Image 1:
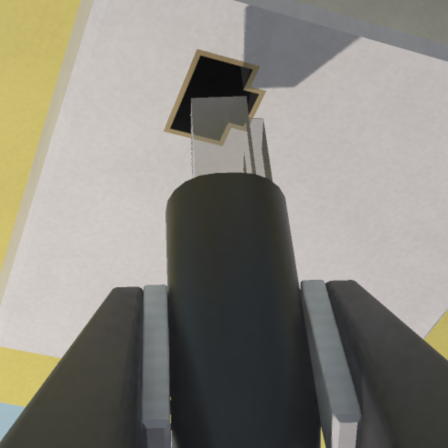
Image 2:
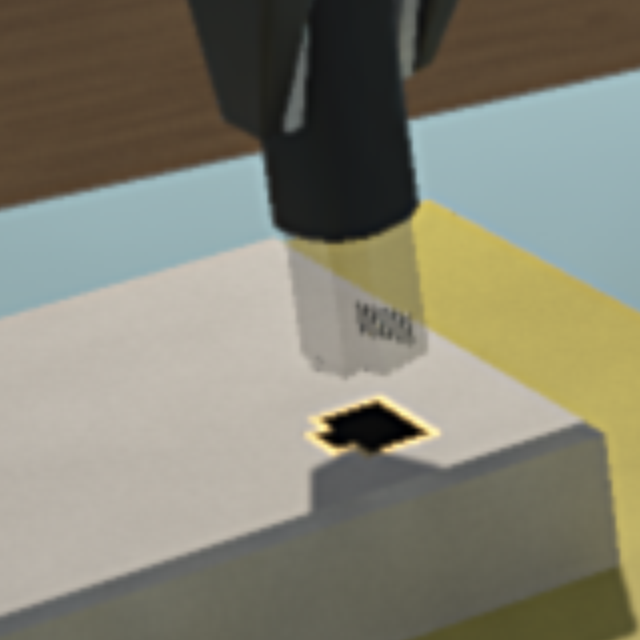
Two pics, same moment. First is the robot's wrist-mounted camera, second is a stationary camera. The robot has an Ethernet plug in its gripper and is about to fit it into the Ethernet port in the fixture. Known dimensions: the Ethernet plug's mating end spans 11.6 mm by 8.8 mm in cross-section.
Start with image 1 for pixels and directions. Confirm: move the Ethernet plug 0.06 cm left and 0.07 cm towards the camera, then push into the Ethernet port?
Not yet. That move goes the wrong way. Turn the Ethernet plug 20 deg clockwise, as seen from its rear end. Move the Ethernet plug 0.06 cm left and 0.07 cm away from the camera. Then push it straight in.
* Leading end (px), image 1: (217,134)
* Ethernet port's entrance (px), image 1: (210,99)
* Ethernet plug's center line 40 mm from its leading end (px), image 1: (241,396)
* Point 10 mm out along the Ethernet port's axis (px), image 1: (214,147)
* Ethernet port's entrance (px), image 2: (374,426)
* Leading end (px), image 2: (365,355)
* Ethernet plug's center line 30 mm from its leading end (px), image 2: (327,78)
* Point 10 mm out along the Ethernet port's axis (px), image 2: (361,336)
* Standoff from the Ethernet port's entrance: 0.83 cm
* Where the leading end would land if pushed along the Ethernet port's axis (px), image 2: (375,430)
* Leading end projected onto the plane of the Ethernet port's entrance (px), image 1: (214,94)
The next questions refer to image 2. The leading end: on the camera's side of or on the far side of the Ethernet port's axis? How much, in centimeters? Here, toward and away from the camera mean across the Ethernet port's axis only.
Camera's side, 0.09 cm
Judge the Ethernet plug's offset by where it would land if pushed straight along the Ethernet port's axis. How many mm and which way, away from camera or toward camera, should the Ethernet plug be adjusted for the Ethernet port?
0.9 mm away from the camera.
